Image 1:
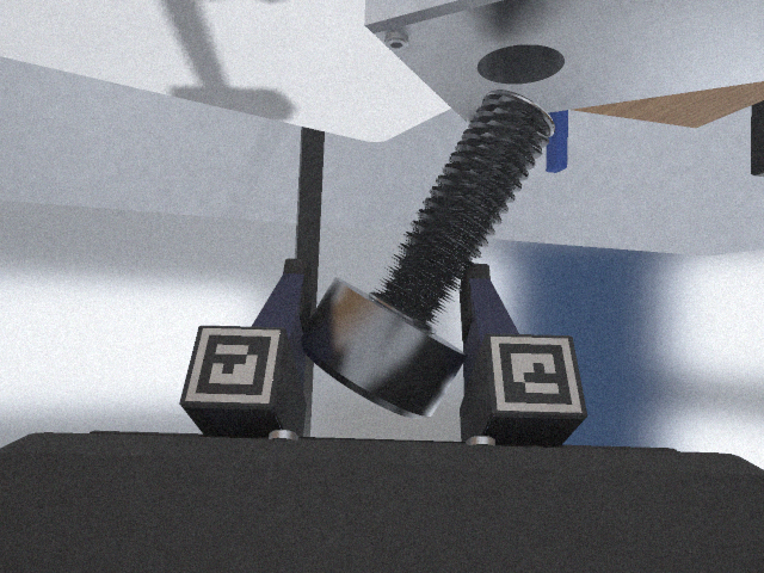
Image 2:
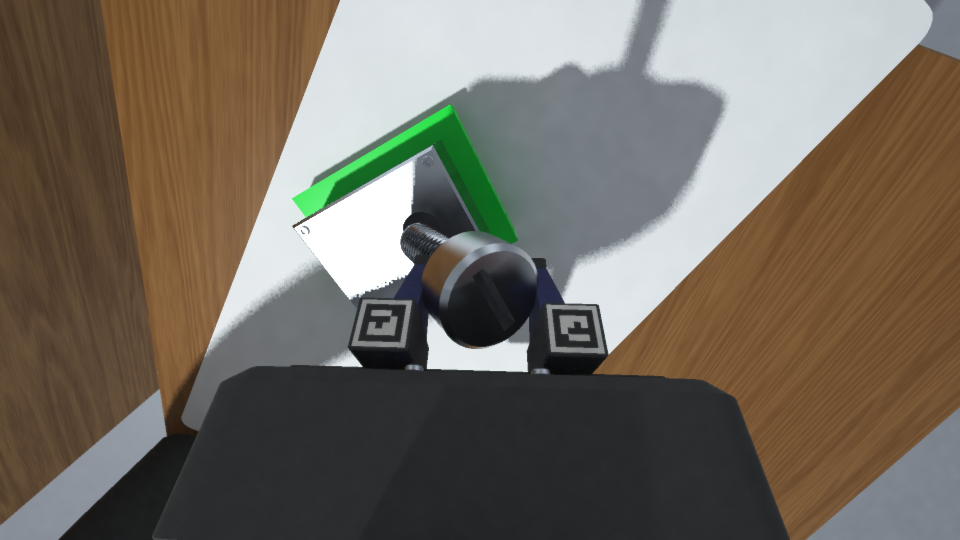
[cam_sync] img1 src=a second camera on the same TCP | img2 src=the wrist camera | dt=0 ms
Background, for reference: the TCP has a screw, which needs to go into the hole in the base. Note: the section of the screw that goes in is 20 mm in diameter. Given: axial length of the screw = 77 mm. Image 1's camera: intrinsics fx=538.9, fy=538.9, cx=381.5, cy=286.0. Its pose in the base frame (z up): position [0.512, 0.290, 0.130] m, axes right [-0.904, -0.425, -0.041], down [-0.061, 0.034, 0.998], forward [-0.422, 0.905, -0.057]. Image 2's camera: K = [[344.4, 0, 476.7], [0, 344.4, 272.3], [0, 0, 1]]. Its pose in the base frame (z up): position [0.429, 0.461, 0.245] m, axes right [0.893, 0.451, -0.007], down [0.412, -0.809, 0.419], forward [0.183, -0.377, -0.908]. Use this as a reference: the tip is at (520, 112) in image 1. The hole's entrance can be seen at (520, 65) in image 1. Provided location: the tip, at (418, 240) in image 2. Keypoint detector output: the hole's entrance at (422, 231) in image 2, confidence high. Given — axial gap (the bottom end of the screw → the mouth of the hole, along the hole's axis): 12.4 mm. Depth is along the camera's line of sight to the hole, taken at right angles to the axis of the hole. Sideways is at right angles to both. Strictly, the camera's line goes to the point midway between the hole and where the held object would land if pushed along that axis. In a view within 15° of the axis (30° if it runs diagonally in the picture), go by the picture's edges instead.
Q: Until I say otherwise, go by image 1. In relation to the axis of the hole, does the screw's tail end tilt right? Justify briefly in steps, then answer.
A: Tip at (520, 112)
50 mm back along its center line: (418, 286)
If it were straight, that would be at (515, 314)
The difference has a component of 97.2 px left
At about 4.11 px/mm, that's 97.2 / 4.11 = 23.6 mm
Its tail end leans asin(23.6 / 50) = 28° that way, so its tip points right
Final answer: No
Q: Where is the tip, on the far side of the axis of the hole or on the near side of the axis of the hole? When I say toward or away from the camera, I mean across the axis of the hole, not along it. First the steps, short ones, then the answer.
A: Image 1: tip at (520, 112), hole at (520, 65)
Image 2: tip at (418, 240), hole at (422, 231)
Let g be the gap along the axis, d the offset away from image 1's camera, and s the offset to the right in image 1
s ≈ 0.5 mm
In image 1 it looks 10.7 mm out along the axis: 0.9 g + 0.43 d = 10.7
In image 2 it looks 5.4 mm out along the axis: 0.34 g - 0.71 d + 0.61 s = 5.4
Solving: g = 12.5 mm, d = -1.2 mm
Final answer: Near side
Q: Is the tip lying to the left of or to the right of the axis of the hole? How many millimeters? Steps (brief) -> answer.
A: Tip at (520, 112), hole at (520, 65)
Gap along the axis ≈ 12.4 mm
Pushed straight in, it lands at (522, 63)
Its miss has a component of 2.0 px right
Scale that way ≈ 4.14 px/mm
Offset = 2.0 / 4.14 = 0.5 mm
Final answer: 0.5 mm right
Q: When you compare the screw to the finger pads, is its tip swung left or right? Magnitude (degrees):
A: 29 deg right
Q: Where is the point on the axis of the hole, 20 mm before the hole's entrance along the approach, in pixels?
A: (517, 144)
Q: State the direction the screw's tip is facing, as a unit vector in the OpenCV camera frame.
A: [0.51, -0.86, -0.01]
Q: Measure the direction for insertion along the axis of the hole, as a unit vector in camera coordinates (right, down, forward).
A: [0.04, -1.00, 0.06]
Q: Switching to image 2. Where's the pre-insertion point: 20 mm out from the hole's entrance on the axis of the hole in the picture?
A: (415, 243)
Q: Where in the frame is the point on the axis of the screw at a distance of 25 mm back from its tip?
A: (436, 255)
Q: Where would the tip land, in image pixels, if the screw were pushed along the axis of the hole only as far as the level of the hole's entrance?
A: (421, 233)
